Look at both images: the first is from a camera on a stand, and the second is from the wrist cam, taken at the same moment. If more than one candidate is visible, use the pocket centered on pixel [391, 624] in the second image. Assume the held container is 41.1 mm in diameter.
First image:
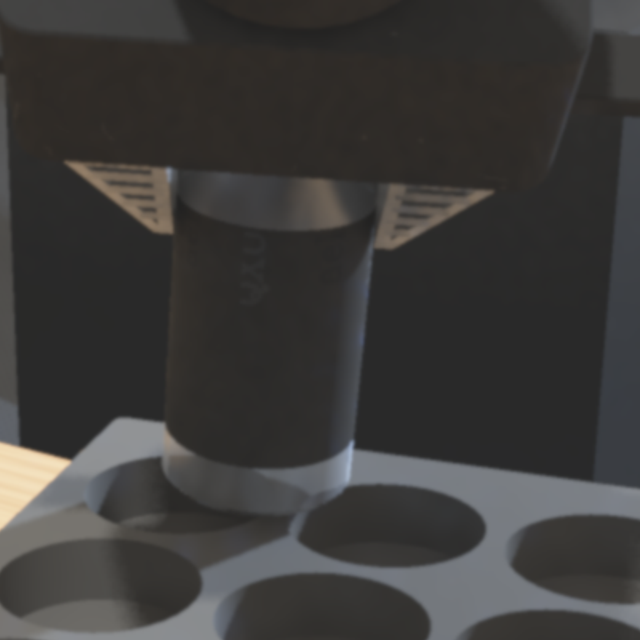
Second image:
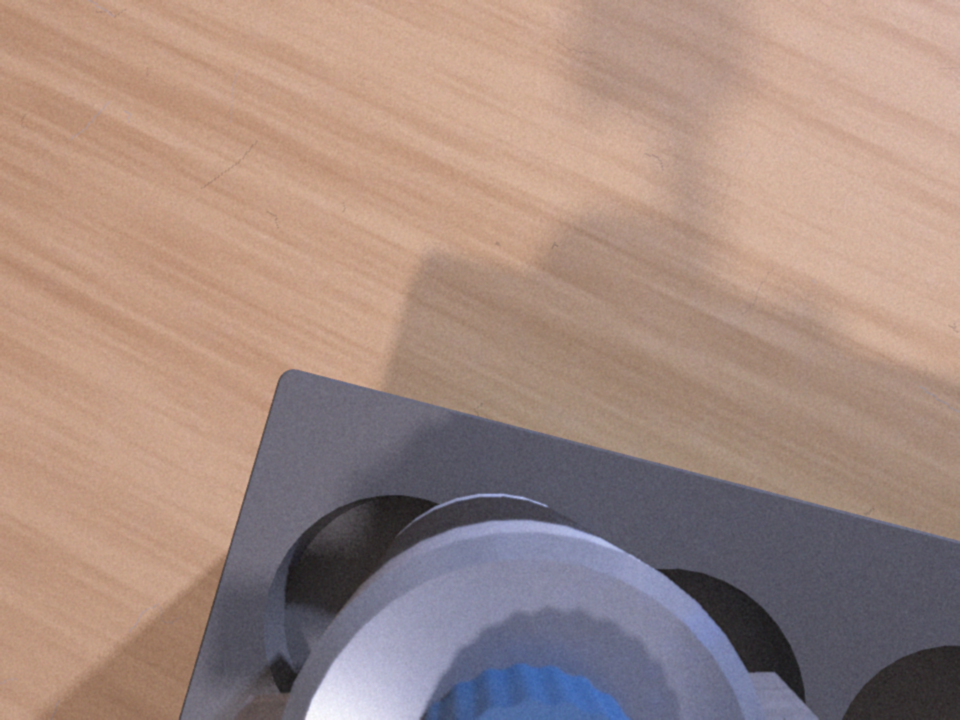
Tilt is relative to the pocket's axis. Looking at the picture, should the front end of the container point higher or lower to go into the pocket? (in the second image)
lower
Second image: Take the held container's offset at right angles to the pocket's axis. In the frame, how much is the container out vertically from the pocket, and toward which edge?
1 mm, toward the top edge
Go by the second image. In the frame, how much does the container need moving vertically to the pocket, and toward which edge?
1 mm, toward the bottom edge
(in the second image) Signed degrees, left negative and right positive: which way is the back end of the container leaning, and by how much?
+4°
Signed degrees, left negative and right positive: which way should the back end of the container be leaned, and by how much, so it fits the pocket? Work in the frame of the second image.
-4°
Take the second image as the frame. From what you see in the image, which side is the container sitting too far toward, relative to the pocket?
The right
